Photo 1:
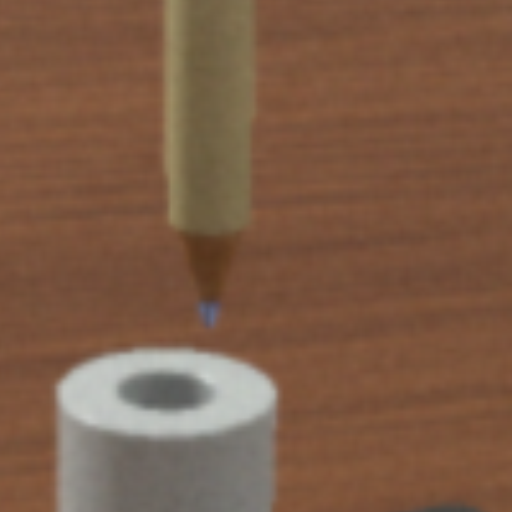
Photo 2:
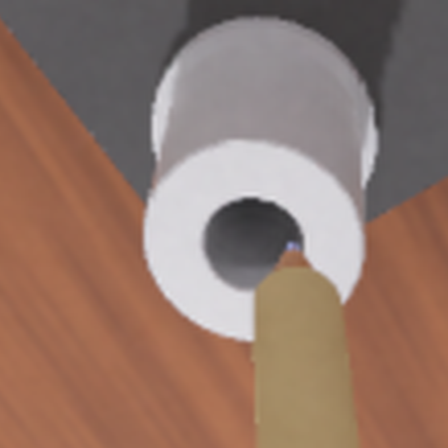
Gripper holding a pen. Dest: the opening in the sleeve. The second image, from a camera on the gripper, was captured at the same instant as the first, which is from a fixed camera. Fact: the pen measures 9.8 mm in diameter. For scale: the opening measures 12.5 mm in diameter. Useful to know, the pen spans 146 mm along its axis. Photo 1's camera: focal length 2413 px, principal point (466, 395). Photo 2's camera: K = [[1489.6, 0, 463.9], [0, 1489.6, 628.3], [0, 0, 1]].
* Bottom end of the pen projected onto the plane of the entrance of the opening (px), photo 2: (295, 204)
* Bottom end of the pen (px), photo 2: (292, 246)
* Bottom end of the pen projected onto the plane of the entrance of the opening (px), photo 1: (206, 409)
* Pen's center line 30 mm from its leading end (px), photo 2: (303, 387)
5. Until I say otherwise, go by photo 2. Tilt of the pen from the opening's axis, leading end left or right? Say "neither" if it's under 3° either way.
Left
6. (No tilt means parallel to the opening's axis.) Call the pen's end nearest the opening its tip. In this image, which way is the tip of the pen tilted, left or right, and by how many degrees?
Left, 4 degrees
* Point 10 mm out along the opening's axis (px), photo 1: (168, 315)
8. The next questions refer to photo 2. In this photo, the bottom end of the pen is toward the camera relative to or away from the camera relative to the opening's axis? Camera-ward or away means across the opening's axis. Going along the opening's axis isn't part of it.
Toward
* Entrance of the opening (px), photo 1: (167, 390)
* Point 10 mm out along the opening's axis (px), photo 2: (250, 285)
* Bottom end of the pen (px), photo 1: (208, 325)
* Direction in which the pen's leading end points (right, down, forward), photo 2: [-0.12, -0.66, 0.74]
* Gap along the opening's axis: 11 mm
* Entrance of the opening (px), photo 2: (254, 246)
